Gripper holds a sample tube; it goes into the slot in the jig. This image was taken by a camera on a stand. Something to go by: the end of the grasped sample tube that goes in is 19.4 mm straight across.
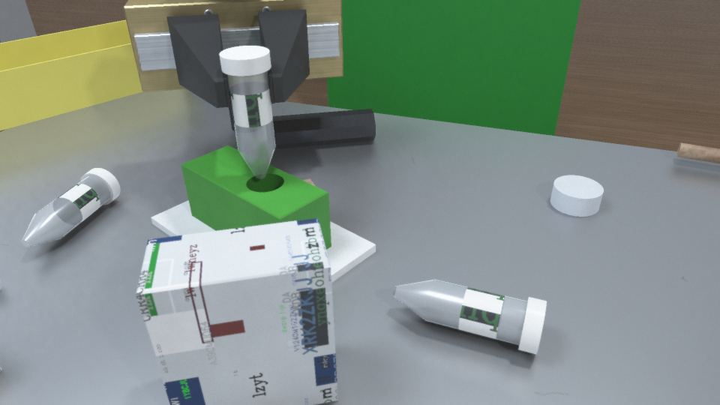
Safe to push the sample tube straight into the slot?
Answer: No. Shift the sample tube 0.002 m to the right and 0.003 m toward the viewer. Then guide it straight in.
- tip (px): (260, 176)
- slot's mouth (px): (265, 182)
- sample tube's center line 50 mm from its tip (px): (249, 87)
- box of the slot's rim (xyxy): [246, 173, 284, 192]
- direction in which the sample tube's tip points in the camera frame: [0.01, 0.85, 0.53]
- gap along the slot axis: 0.002 m
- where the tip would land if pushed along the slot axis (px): (261, 179)
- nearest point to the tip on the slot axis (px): (264, 179)
